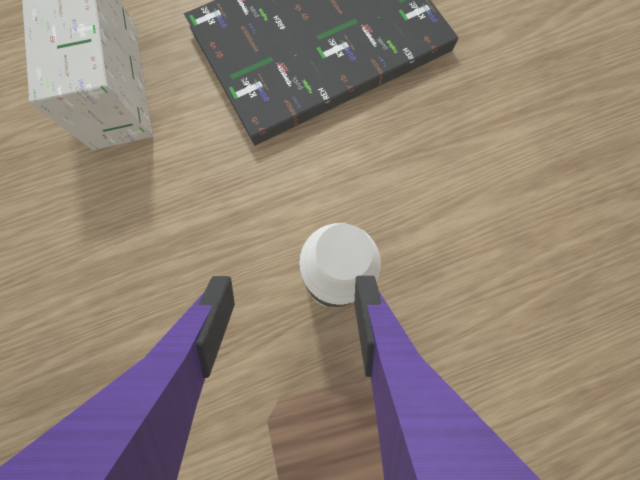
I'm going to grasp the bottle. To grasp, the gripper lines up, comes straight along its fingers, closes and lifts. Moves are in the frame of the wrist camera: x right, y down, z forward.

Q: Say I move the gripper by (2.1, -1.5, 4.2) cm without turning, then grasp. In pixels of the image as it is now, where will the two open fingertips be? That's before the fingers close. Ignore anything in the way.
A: (294, 251) and (387, 250)

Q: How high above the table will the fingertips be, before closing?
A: 9.6 cm

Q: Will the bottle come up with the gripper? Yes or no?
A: Yes

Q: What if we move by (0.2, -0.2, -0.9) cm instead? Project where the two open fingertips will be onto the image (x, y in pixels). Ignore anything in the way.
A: (231, 288) and (361, 287)

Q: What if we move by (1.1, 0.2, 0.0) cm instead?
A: (260, 296) and (381, 295)

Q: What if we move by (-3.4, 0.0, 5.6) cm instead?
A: (199, 276) and (285, 275)

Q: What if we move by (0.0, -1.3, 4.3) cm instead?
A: (254, 254) and (346, 254)
